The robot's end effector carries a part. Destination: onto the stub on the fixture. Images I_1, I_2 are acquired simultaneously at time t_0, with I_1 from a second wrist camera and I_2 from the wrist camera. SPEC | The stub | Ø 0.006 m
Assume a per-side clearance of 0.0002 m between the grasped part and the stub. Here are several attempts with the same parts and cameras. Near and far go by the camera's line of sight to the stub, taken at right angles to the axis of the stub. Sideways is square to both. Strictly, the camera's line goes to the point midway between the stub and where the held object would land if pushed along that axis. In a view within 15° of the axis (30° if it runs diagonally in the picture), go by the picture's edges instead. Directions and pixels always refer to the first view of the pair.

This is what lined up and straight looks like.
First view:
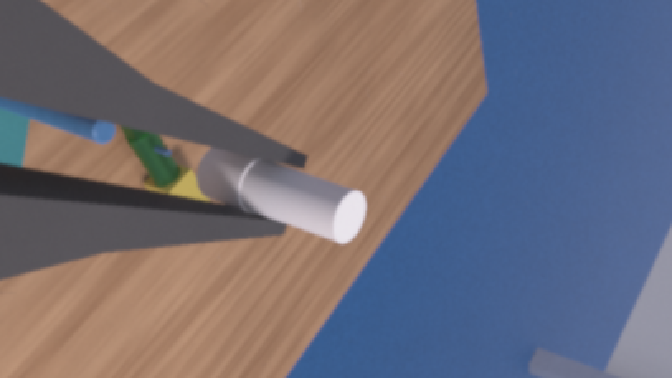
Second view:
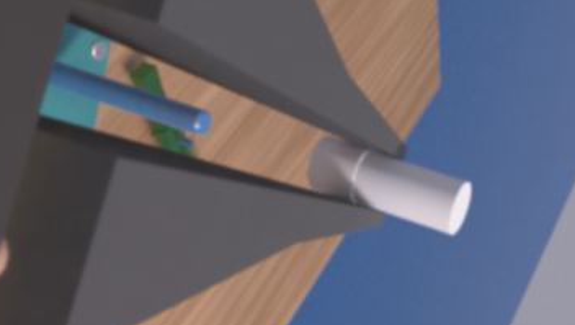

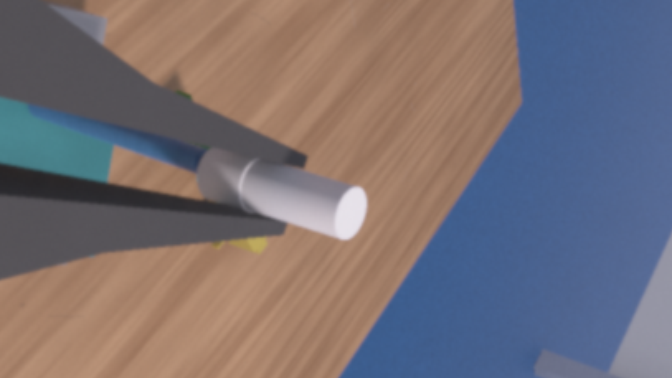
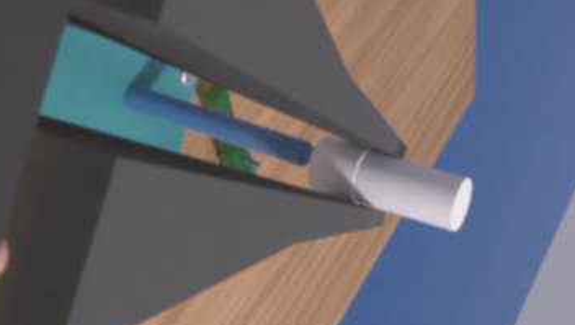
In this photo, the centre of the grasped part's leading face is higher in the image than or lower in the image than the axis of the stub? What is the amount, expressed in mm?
Lower, 1.0 mm
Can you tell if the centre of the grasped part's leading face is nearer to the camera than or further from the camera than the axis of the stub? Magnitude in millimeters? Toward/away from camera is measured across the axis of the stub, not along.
Nearer, 1.6 mm
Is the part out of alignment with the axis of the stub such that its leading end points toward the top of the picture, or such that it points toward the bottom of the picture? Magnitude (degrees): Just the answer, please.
Down, 2°

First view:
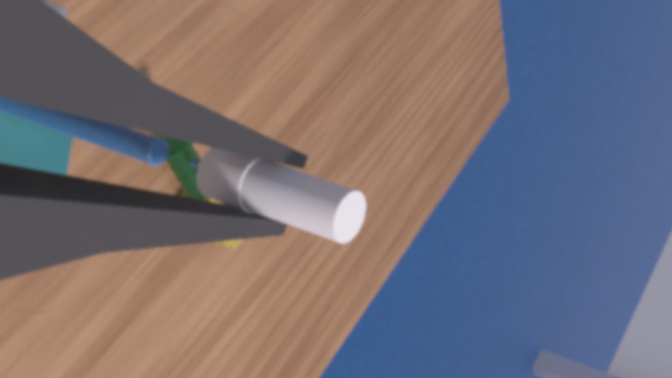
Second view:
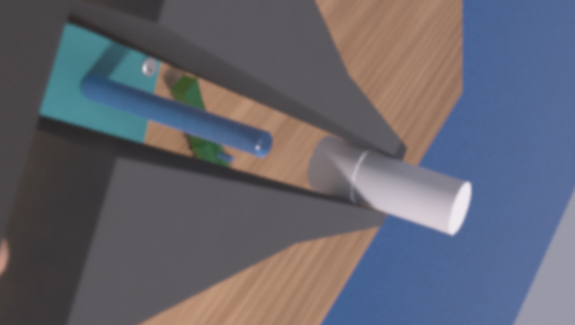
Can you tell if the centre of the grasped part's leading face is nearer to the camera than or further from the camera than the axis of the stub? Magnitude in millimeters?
Further, 3.5 mm
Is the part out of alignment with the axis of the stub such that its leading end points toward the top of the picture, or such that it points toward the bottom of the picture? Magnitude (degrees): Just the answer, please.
0°
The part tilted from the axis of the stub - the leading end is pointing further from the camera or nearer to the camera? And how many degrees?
0°

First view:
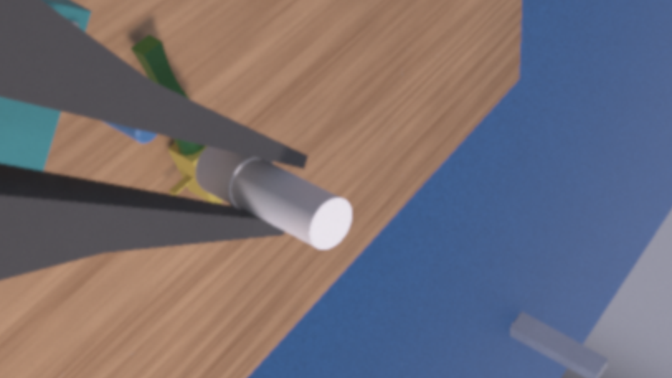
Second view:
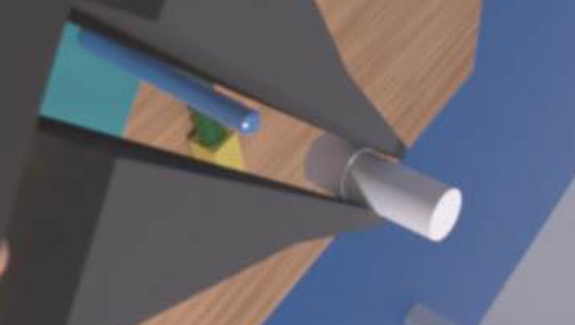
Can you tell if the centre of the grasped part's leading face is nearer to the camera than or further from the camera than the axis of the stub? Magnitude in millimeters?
Further, 3.8 mm
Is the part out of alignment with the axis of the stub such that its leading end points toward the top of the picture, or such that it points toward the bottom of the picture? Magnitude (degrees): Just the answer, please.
Down, 1°
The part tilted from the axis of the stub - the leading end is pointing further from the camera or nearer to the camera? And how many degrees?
Further, 10°

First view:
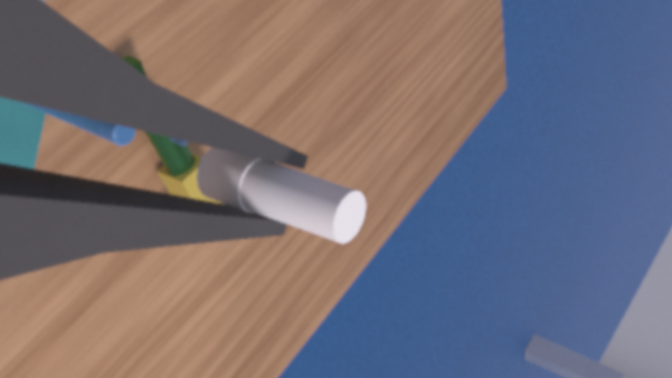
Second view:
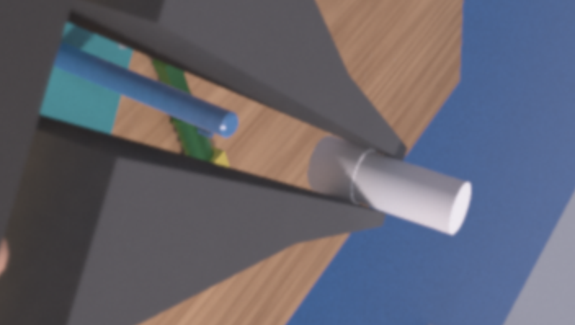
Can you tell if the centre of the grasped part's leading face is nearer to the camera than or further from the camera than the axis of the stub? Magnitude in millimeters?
Further, 3.8 mm
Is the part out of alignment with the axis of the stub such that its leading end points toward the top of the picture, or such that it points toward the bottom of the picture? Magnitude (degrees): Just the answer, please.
Down, 4°
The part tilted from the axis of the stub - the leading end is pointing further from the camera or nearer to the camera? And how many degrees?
Further, 1°

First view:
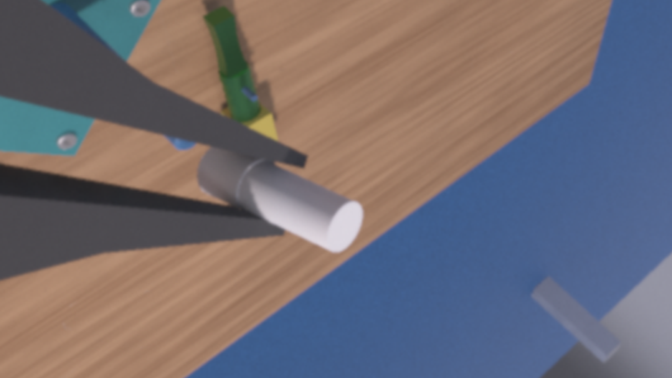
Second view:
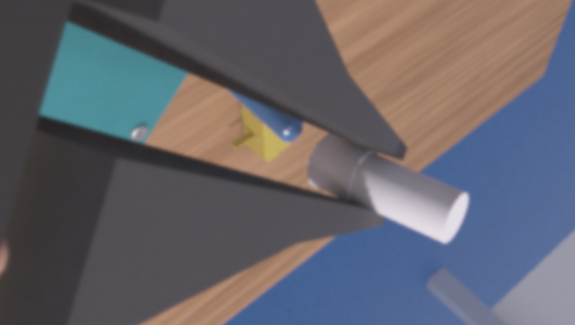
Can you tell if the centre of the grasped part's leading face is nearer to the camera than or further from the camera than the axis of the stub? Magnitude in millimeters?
Further, 2.2 mm
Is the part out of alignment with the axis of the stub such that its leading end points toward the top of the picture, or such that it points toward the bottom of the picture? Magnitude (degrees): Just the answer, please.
Down, 16°
